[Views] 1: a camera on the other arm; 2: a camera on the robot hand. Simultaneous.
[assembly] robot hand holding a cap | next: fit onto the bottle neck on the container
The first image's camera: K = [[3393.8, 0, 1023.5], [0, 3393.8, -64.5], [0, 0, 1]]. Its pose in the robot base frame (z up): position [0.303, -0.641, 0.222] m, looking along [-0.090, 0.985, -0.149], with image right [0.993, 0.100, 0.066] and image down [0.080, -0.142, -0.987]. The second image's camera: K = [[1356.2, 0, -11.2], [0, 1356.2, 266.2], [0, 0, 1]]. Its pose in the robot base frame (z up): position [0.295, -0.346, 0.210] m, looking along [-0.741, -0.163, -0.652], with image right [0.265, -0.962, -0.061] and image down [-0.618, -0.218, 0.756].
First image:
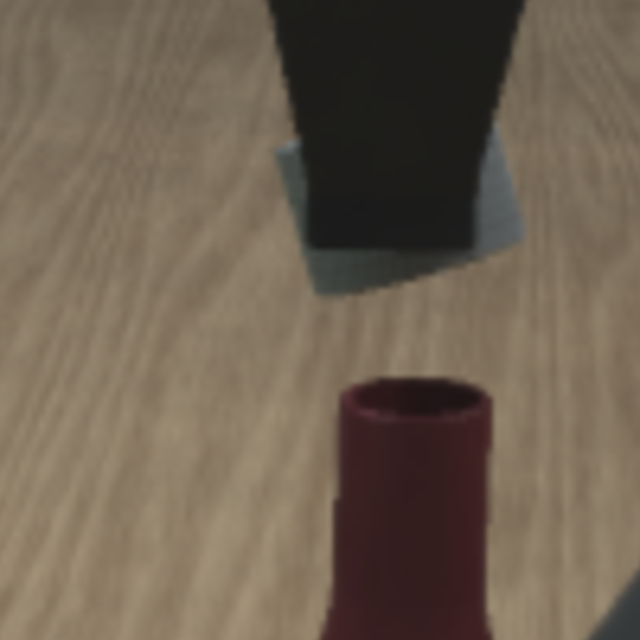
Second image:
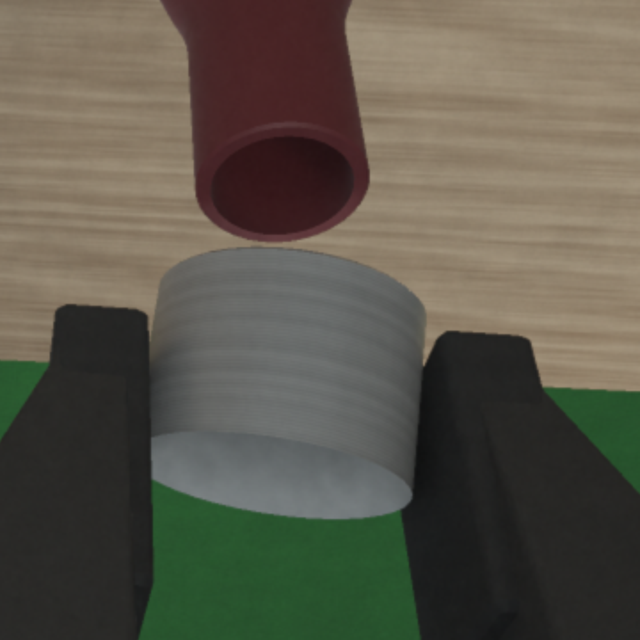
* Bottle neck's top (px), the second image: (281, 187)
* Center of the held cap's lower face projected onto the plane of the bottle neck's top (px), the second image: (277, 187)
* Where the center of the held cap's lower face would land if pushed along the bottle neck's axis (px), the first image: (416, 395)
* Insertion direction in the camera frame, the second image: [0.06, -0.76, 0.65]
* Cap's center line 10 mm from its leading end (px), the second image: (272, 445)
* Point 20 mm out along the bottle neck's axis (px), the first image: (425, 155)
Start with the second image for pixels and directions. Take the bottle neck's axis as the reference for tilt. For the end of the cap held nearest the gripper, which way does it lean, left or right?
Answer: left
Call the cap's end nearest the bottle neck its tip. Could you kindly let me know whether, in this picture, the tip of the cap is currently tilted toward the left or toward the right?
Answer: The tip is tilted toward the right.
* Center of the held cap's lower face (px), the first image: (421, 266)
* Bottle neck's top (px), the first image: (416, 397)
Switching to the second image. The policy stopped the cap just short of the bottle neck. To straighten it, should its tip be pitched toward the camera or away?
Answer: Its tip should be pitched away from the camera.
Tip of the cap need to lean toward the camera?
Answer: No
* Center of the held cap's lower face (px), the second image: (289, 302)
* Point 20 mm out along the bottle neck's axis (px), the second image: (307, 417)
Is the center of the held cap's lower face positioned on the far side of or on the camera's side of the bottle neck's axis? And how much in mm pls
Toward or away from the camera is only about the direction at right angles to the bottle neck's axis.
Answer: Camera's side, 0.1 mm
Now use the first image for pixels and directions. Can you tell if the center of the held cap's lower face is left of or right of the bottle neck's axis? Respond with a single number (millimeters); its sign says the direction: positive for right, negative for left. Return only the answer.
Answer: 0.0
